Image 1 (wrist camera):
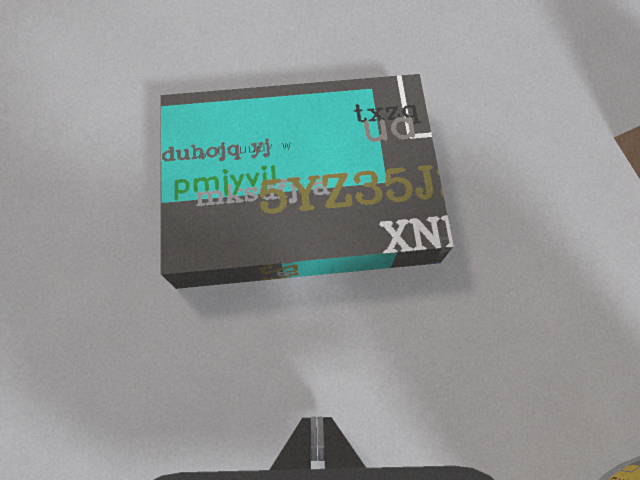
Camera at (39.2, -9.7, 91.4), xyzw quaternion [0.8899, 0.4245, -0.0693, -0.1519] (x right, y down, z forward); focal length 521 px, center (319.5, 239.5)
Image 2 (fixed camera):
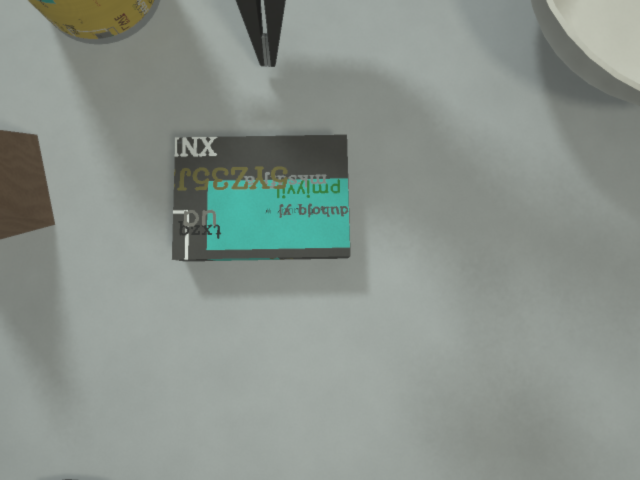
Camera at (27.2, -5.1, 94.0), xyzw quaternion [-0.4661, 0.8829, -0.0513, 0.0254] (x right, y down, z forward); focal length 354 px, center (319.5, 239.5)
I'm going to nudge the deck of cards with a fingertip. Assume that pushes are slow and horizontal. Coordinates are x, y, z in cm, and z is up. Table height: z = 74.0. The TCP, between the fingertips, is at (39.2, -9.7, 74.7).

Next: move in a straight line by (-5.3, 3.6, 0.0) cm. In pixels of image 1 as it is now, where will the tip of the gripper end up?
(301, 225)

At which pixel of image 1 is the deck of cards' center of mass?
(300, 179)

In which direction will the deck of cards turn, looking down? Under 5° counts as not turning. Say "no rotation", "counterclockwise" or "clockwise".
no rotation

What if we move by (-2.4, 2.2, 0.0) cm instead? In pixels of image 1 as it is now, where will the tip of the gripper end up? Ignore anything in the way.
(323, 317)
